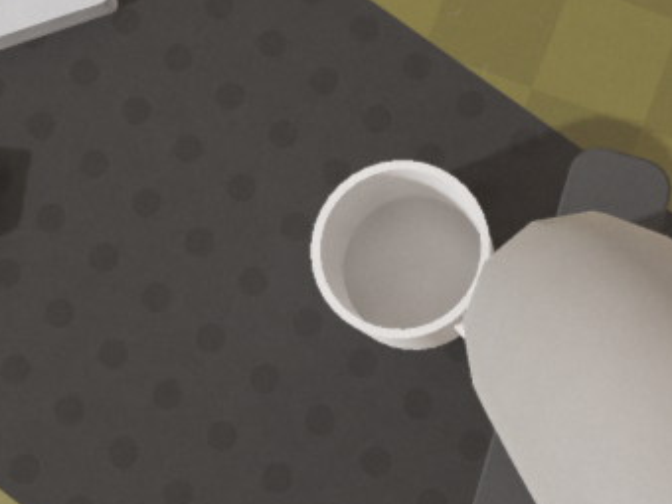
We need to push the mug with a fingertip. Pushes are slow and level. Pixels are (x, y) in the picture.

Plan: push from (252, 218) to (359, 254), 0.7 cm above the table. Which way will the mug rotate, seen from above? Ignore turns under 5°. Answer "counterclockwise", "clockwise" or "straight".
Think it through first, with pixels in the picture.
In the picture, it goes mostly right.
The center of mass is at (419, 270). Projected to the push's height, it's at (423, 277).
The push's line passes through the center of mass.
Pushing right, through the center of mass, slides it with almost no turn.
Answer: straight
